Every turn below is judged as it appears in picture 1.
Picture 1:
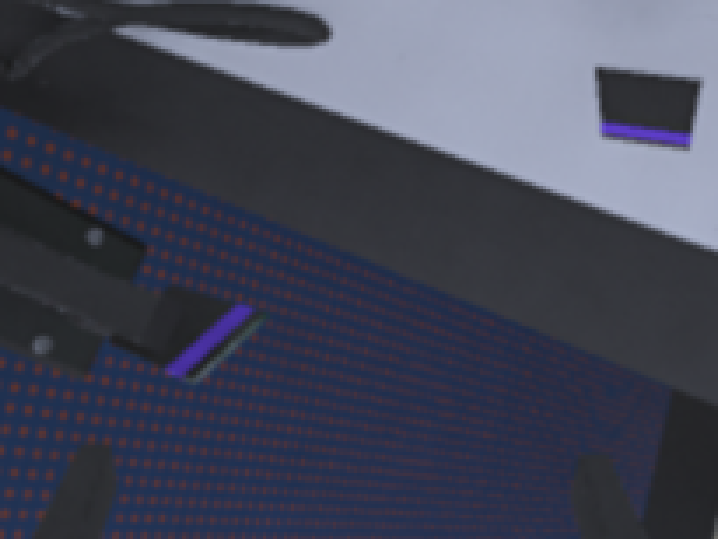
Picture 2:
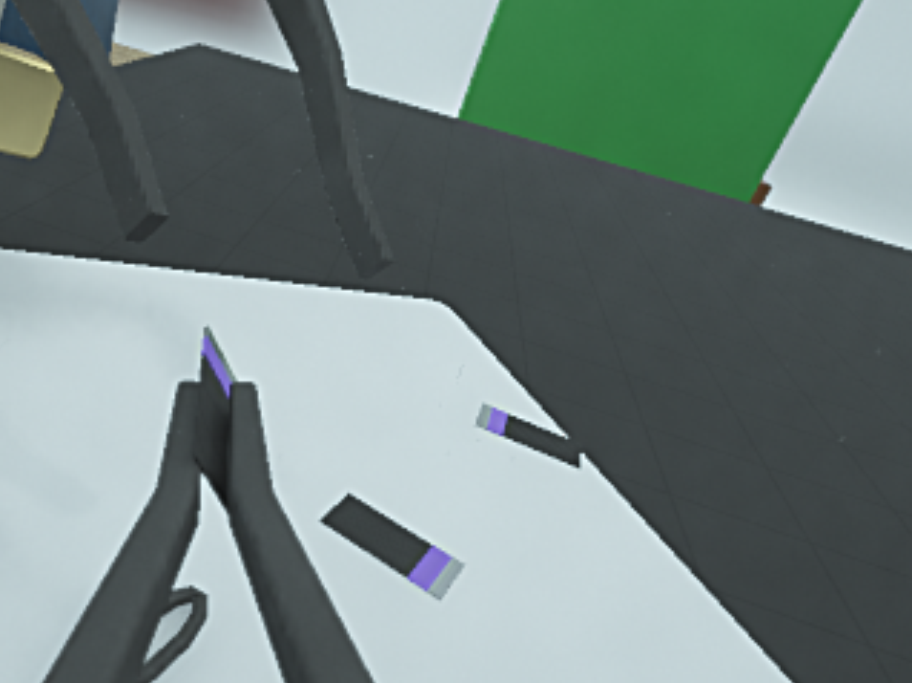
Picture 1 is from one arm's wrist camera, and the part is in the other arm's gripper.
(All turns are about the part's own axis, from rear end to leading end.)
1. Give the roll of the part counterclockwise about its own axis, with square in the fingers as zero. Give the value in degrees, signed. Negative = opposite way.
-25
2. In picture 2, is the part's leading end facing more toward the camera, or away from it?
Away
